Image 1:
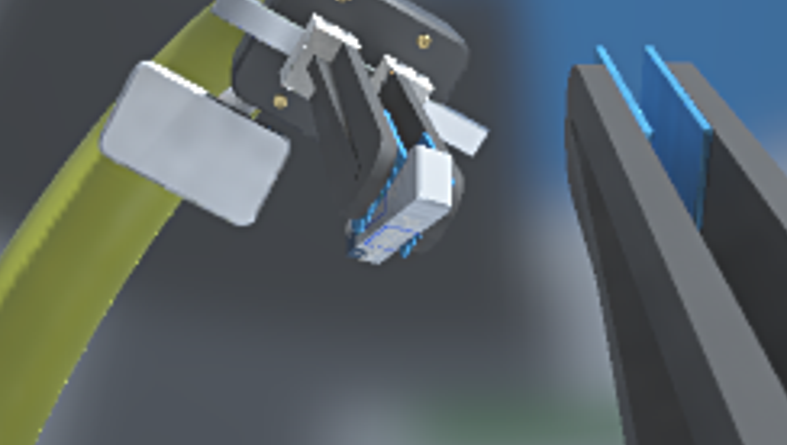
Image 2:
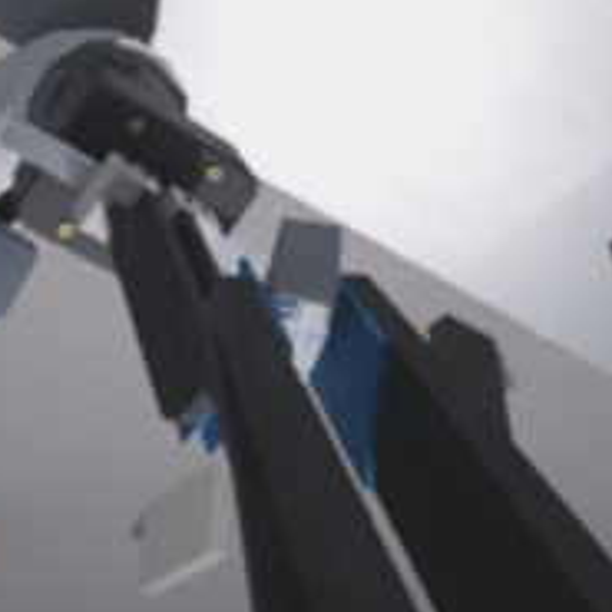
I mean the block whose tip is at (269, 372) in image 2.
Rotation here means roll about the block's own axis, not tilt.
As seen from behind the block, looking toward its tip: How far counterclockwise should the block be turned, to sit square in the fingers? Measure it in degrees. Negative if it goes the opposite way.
13
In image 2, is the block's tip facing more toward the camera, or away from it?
Away
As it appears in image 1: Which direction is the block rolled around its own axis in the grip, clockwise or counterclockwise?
Counterclockwise
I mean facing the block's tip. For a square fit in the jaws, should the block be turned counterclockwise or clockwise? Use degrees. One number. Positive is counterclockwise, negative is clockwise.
-13
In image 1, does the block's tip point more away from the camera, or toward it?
Toward
